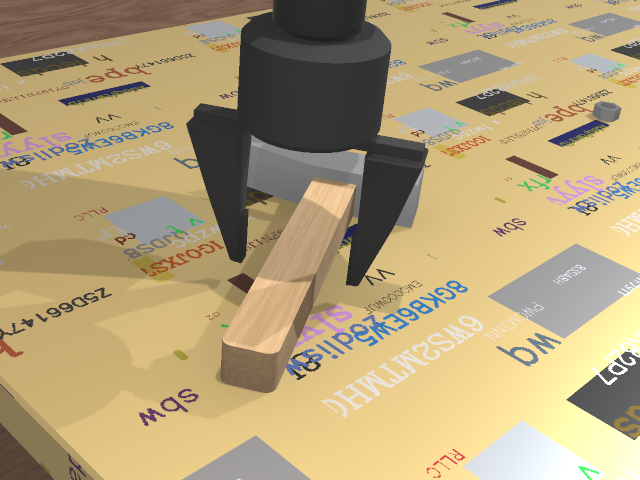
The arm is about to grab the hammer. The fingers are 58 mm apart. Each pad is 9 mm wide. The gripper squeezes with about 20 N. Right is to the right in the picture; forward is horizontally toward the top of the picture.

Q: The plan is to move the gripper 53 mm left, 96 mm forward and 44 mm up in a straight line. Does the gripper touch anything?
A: Yes.
